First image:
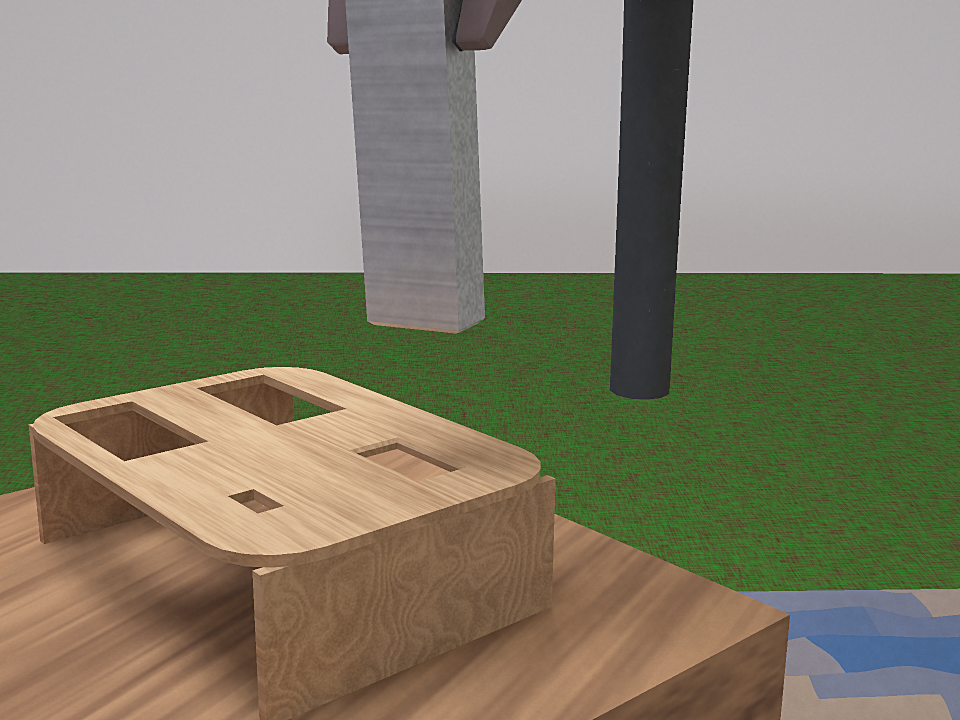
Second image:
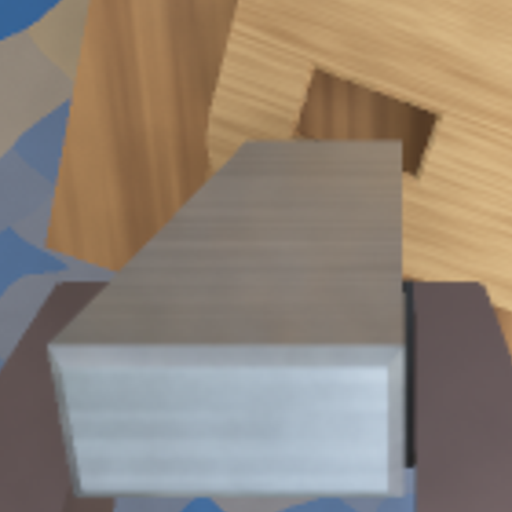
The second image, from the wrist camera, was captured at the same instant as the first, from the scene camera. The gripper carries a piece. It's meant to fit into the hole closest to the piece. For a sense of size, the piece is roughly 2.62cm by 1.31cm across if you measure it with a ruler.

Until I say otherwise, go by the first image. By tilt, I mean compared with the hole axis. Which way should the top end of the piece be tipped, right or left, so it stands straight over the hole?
It should be tipped right.

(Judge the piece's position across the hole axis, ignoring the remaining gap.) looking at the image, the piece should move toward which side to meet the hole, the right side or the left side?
the left side

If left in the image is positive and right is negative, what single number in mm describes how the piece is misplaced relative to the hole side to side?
-4.9 mm

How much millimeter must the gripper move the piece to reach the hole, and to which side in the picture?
4.9 mm to the left
